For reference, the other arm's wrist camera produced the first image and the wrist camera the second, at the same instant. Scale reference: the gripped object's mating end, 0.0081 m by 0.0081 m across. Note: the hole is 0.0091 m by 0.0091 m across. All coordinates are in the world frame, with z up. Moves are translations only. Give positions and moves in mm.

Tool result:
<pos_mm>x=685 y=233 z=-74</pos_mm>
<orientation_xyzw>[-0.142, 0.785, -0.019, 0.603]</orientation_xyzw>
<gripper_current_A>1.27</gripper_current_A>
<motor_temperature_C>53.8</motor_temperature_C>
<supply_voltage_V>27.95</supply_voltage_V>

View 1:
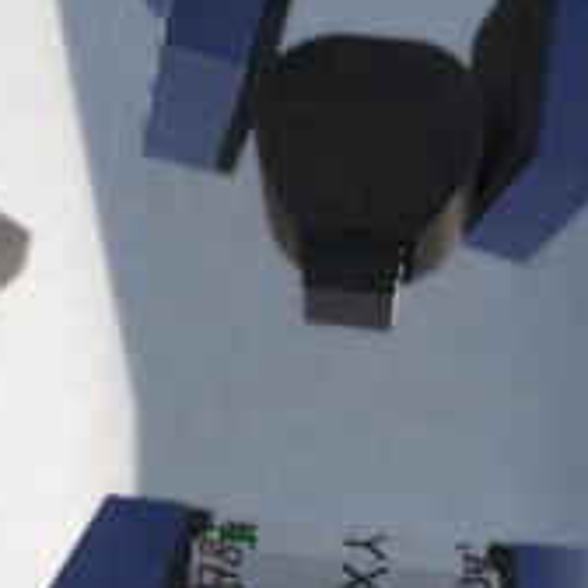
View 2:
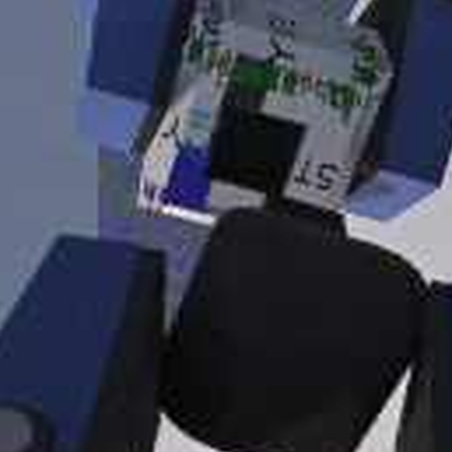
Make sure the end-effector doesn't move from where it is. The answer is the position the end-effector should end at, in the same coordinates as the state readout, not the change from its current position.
x=685 y=233 z=-74
